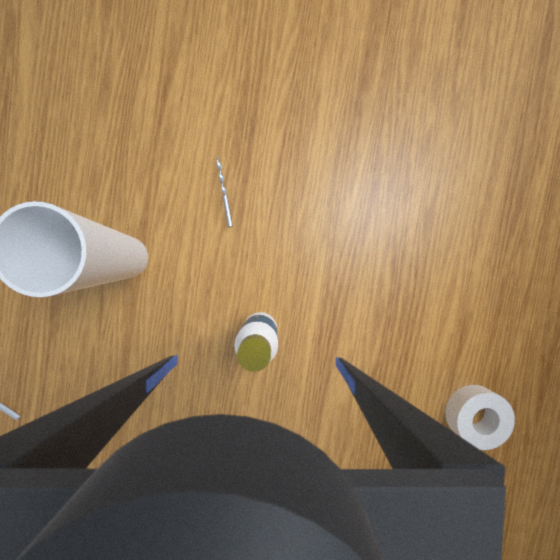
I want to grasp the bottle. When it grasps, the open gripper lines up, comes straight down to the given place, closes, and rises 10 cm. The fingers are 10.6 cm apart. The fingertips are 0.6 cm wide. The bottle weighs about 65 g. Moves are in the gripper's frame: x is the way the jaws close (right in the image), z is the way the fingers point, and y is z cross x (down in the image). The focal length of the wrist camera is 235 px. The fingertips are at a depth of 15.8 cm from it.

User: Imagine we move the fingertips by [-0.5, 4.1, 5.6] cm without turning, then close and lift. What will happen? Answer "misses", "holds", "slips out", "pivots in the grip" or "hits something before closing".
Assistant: misses

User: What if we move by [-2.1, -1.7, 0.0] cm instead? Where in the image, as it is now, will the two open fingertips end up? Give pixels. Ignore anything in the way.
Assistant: [145, 334] and [305, 336]

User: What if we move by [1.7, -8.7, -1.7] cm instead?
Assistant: [195, 223] and [375, 228]
